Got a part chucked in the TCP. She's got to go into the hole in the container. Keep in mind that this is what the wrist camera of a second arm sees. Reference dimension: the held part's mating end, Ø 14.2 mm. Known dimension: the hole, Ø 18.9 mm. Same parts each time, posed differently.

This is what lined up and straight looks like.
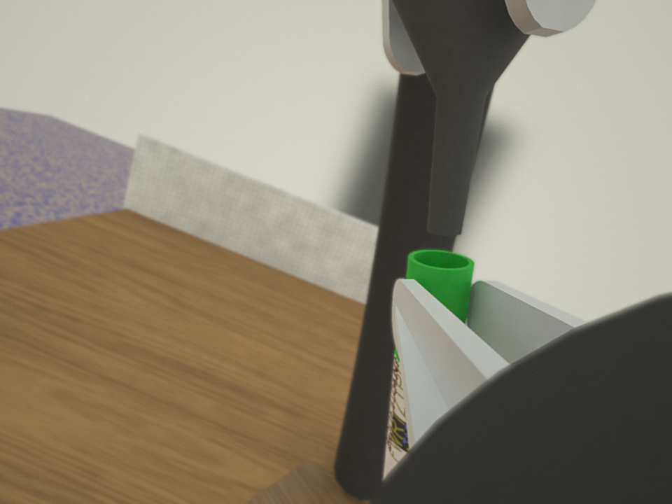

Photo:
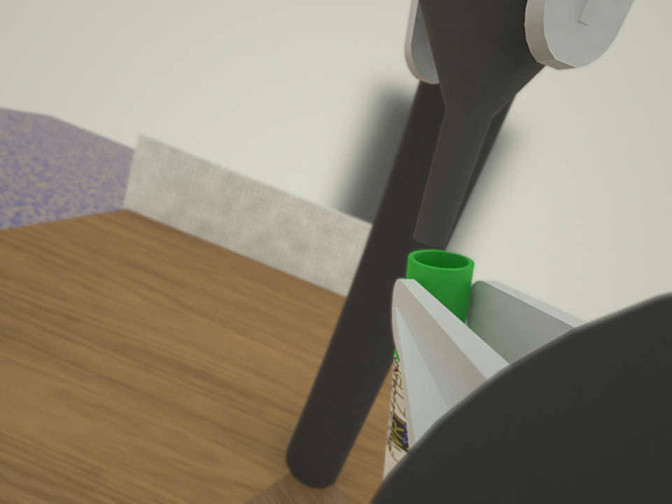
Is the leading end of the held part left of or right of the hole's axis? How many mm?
5 mm left

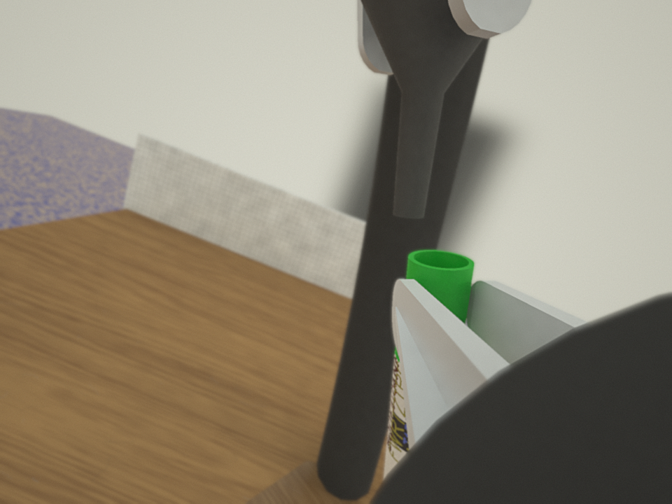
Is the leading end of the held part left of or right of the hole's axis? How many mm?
13 mm left

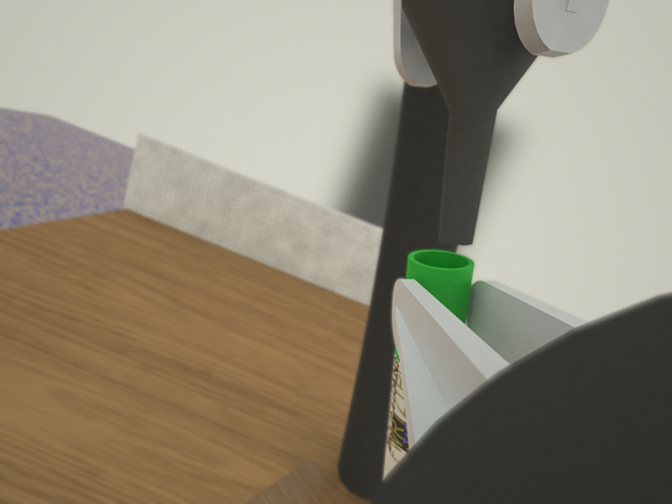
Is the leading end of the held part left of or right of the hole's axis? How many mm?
4 mm right

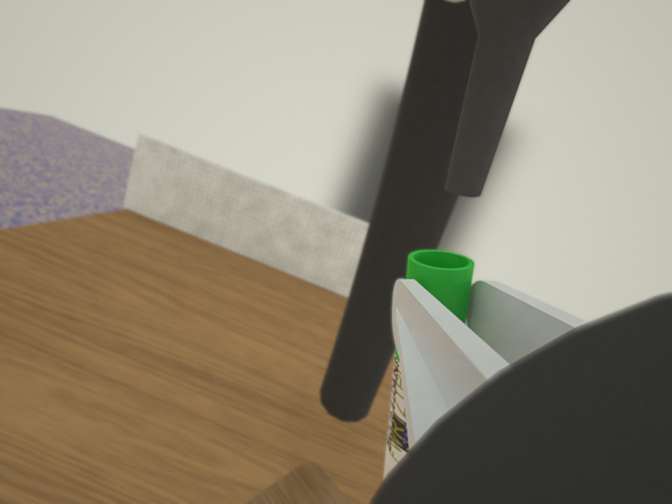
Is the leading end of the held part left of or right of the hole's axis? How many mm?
4 mm right

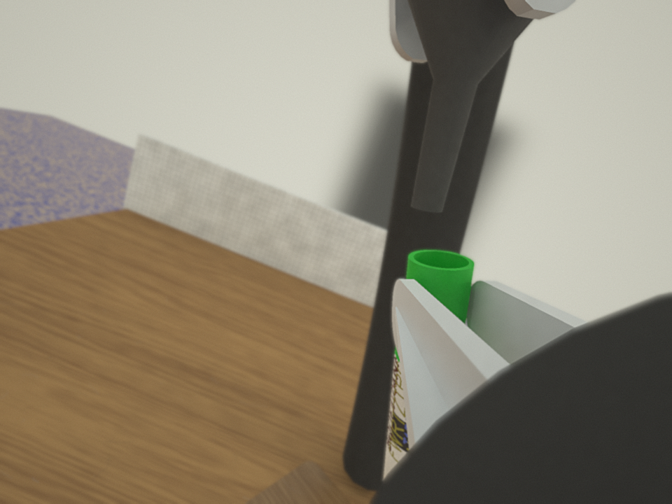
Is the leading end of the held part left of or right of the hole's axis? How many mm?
7 mm left

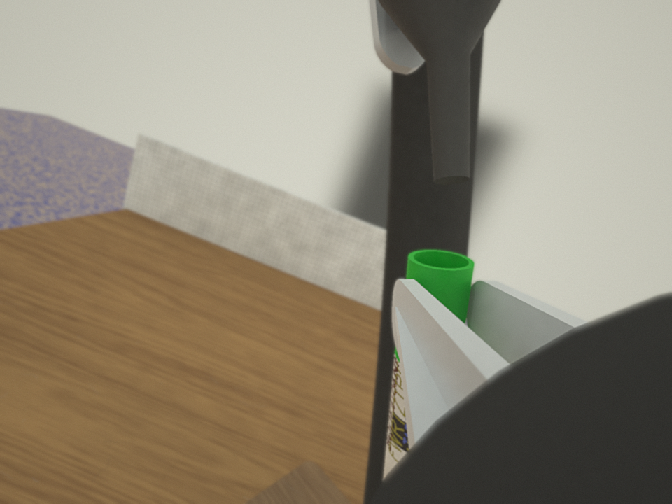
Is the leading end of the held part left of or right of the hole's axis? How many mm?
0 mm

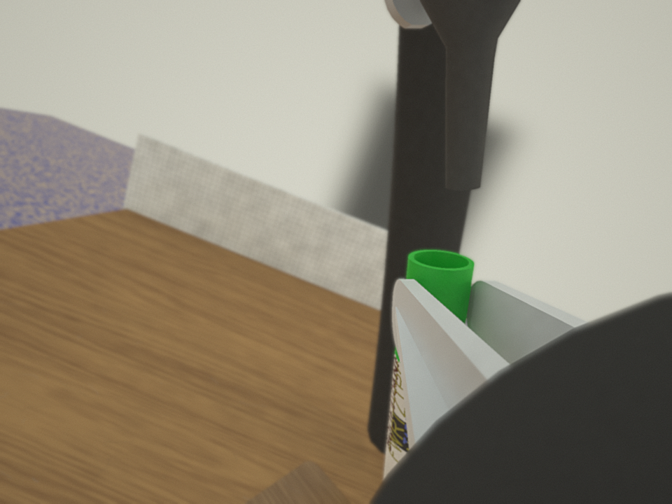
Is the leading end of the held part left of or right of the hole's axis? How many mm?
4 mm right
